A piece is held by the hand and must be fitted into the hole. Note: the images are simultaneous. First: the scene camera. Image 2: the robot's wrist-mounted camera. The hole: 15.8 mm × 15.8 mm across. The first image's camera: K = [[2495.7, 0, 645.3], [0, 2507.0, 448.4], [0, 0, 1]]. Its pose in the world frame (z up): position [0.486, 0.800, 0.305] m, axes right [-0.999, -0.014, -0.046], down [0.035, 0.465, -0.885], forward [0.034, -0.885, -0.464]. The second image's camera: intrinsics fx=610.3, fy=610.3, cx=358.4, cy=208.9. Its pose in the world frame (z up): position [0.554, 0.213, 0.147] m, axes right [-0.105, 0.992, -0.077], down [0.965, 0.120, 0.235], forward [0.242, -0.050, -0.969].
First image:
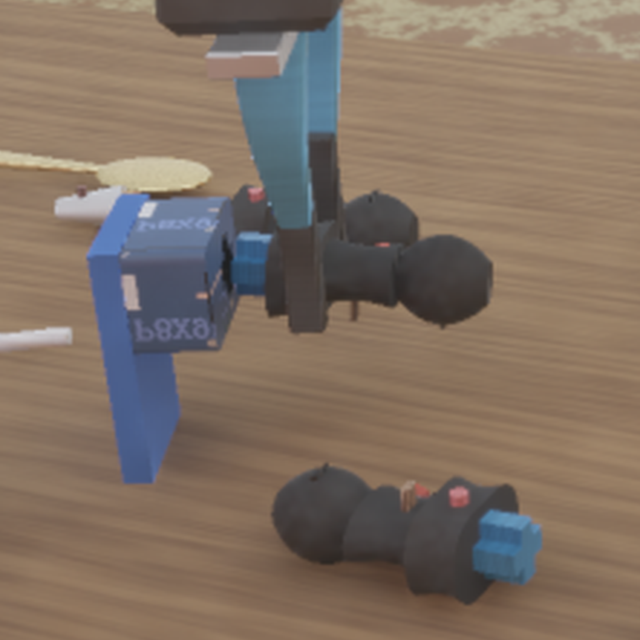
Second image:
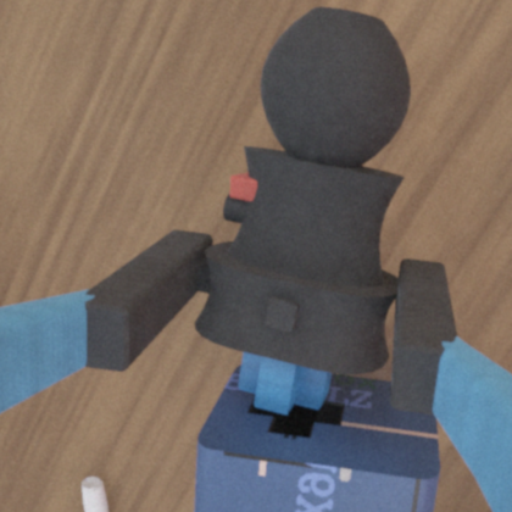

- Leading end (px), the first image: (238, 263)
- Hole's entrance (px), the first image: (227, 266)
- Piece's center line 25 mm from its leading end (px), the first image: (332, 270)
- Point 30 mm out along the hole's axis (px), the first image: (341, 261)
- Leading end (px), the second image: (283, 392)
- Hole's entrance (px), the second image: (297, 408)
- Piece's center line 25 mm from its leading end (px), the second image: (306, 259)
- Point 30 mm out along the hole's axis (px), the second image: (311, 249)
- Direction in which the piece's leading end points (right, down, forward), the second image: [-0.18, 0.97, 0.15]
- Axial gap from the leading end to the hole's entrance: 2.2 mm
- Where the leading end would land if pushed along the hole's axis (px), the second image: (282, 403)
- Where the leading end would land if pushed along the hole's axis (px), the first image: (229, 263)
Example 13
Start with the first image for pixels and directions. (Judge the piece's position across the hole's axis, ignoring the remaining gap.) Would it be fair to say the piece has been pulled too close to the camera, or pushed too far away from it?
pushed
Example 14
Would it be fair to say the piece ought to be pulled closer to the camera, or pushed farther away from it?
pulled
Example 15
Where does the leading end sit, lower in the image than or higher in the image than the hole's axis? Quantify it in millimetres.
0.6 mm higher
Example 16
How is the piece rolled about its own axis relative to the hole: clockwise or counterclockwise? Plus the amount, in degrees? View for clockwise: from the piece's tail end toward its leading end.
6° clockwise
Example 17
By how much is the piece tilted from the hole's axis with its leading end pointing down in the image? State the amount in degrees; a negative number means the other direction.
-7
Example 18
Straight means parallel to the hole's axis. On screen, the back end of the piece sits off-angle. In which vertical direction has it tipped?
Down
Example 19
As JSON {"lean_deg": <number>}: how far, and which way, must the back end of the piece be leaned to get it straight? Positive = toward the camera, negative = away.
{"lean_deg": -2}
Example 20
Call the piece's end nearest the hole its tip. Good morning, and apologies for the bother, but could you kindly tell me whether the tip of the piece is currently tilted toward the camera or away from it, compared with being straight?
Away
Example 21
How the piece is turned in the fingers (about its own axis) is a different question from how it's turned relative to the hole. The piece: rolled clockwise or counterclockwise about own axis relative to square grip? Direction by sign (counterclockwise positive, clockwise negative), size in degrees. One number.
-6
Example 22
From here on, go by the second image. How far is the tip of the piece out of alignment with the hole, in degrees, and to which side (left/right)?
5 degrees, left
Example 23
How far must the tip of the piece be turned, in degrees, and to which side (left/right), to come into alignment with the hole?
5 degrees, right
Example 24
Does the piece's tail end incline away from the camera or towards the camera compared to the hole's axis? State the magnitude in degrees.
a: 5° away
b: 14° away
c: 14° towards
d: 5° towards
a
